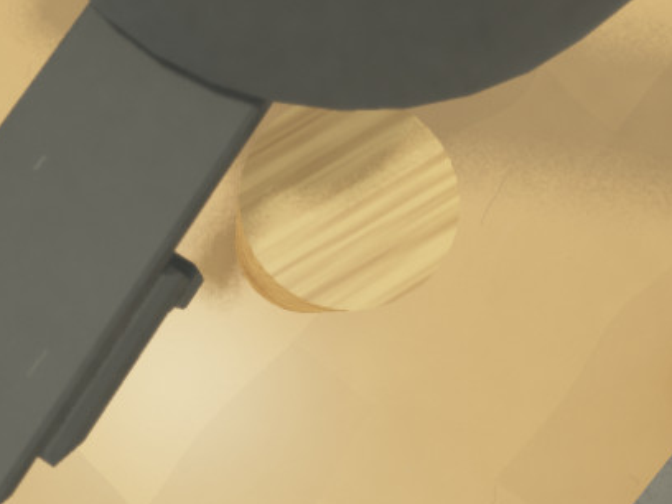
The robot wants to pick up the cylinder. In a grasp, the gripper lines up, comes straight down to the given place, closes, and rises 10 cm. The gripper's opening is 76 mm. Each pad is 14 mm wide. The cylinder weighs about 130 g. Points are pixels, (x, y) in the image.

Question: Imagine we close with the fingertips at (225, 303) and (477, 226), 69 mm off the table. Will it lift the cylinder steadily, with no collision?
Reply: Yes.
